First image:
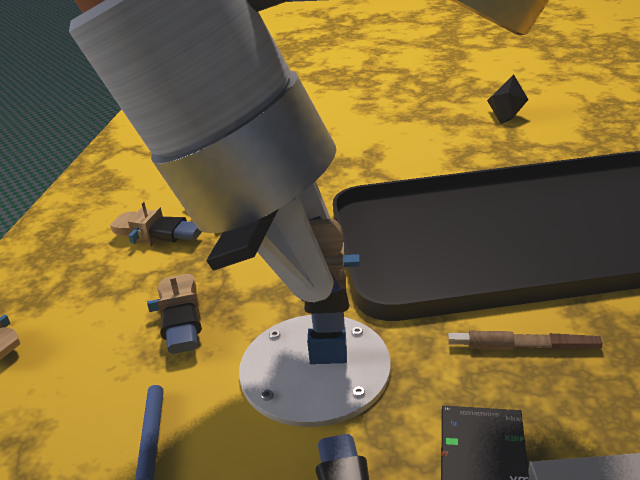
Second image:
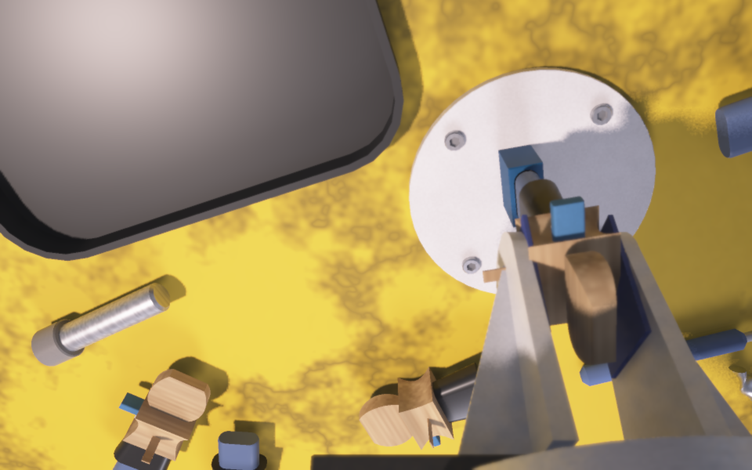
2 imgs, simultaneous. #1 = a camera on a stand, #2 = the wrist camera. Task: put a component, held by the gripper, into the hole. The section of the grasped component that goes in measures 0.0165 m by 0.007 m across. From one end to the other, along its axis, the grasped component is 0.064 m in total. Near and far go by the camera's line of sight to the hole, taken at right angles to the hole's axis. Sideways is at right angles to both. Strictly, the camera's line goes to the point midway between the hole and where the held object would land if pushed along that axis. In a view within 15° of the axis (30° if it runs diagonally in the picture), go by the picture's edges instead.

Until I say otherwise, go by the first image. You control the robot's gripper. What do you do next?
Shift the component 1.5 mm left. Then slide it straight in.
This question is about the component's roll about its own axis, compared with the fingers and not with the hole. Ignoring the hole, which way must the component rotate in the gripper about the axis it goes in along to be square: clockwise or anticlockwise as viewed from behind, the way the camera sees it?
clockwise
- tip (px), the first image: (328, 328)
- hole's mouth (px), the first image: (326, 333)
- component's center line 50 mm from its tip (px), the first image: (320, 247)
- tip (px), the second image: (528, 196)
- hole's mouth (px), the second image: (527, 196)
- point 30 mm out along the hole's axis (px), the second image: (554, 244)
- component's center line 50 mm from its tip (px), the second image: (581, 292)
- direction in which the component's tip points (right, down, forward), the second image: [0.00, -0.48, 0.88]
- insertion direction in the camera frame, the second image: [0.00, -0.47, 0.88]
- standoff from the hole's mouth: 3.3 mm
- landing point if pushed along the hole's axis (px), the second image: (525, 192)
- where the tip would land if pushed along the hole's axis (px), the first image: (329, 332)
